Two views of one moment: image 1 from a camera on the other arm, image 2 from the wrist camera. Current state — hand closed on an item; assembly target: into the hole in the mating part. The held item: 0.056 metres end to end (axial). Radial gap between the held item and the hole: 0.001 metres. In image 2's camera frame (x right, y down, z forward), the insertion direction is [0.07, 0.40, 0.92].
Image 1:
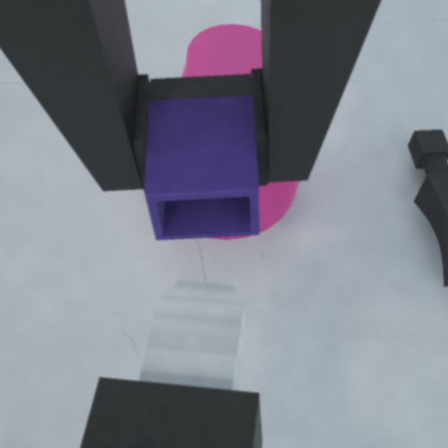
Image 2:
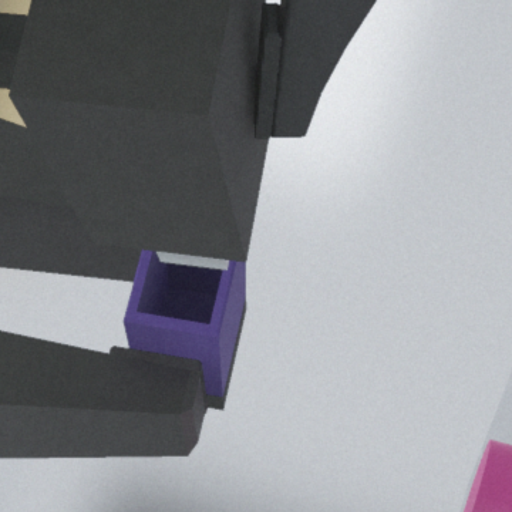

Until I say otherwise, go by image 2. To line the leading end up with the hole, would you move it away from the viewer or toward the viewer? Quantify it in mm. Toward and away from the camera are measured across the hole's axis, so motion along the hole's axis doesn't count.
Away, 1 mm

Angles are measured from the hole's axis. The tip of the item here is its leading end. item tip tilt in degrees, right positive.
6

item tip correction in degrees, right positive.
-6

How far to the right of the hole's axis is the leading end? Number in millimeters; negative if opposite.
4

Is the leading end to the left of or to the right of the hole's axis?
Right

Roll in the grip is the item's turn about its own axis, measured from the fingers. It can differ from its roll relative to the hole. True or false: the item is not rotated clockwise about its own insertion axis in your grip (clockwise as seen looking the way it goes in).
False

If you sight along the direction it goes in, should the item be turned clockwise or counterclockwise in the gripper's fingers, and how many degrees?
Counterclockwise, 11 degrees

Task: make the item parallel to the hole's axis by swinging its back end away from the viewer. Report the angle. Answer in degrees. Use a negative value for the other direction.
8

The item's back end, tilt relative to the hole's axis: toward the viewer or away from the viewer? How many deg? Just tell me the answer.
Toward, 8°
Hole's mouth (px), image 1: (205, 217)
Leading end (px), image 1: (207, 290)
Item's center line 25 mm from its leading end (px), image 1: (180, 442)
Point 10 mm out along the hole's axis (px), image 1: (205, 268)
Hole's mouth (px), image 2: (184, 271)
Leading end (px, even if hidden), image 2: (207, 231)
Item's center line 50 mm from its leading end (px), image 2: (142, 31)
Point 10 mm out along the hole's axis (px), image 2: (180, 235)
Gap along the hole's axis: 12 mm
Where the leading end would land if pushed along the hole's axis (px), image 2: (210, 275)
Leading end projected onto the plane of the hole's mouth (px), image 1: (206, 229)
